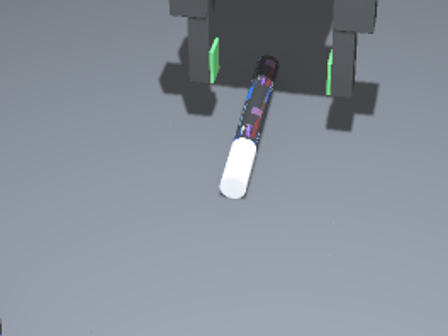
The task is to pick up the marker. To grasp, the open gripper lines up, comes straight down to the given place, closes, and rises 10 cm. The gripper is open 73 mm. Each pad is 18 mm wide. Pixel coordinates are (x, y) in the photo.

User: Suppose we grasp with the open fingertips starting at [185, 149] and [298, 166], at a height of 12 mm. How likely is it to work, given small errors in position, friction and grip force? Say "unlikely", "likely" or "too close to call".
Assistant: too close to call
